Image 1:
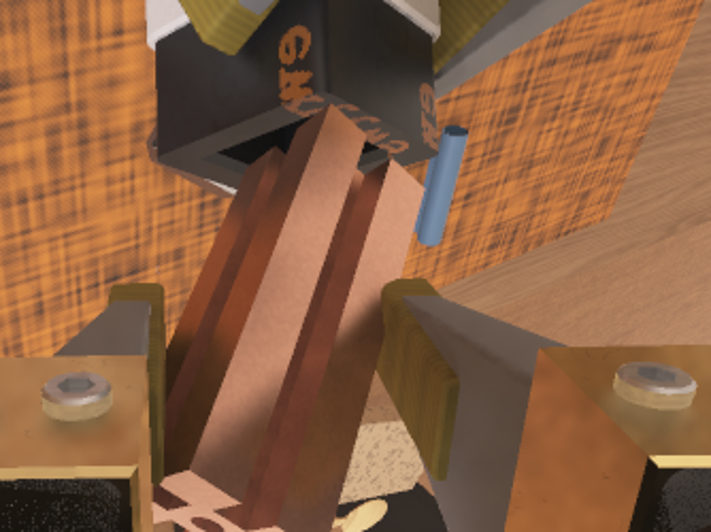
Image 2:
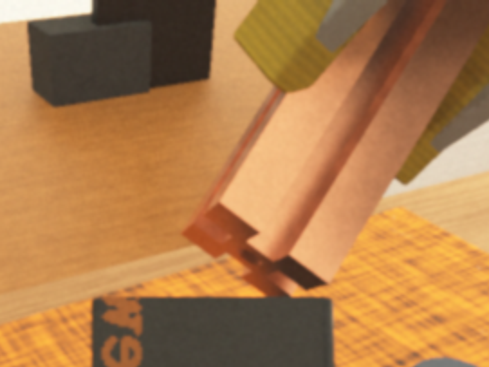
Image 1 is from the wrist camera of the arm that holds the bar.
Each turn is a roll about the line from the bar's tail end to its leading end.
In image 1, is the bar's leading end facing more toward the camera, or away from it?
away
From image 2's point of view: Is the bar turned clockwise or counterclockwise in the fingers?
counterclockwise
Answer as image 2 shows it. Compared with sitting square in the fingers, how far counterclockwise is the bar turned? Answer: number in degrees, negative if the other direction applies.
35.5
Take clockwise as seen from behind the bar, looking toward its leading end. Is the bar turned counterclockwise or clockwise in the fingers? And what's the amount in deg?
clockwise, 35.5 degrees
